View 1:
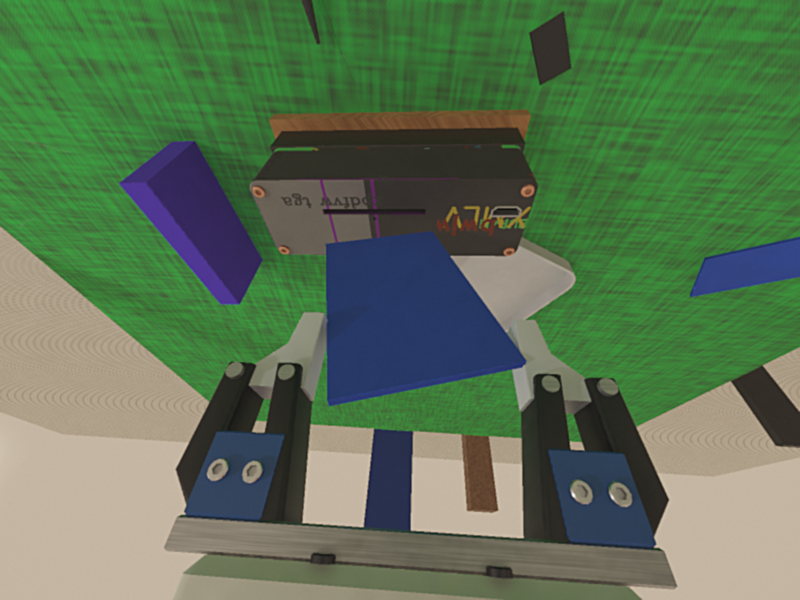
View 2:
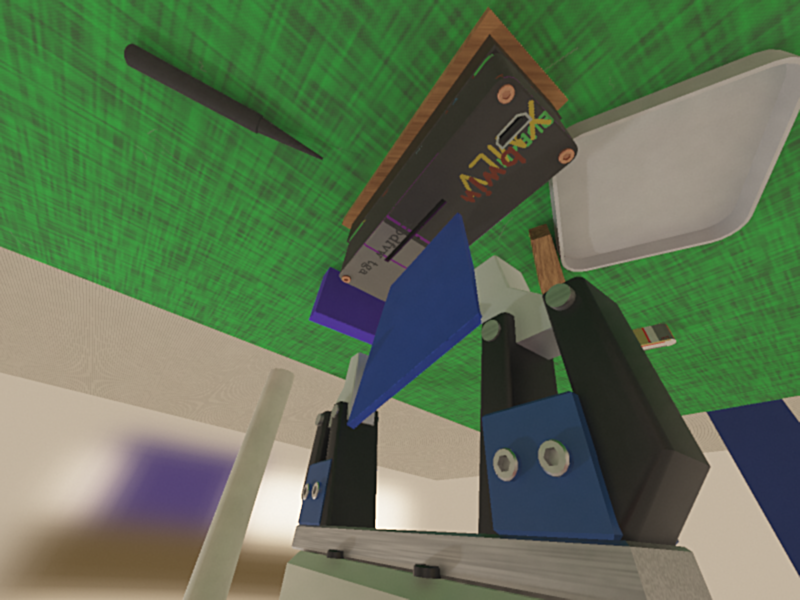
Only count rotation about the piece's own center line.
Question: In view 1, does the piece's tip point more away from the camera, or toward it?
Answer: Away
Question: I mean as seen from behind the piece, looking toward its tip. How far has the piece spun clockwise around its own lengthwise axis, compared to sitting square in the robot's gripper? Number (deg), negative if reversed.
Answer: -2
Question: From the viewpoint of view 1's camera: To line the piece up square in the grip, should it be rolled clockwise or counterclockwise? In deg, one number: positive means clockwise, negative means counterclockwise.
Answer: +2
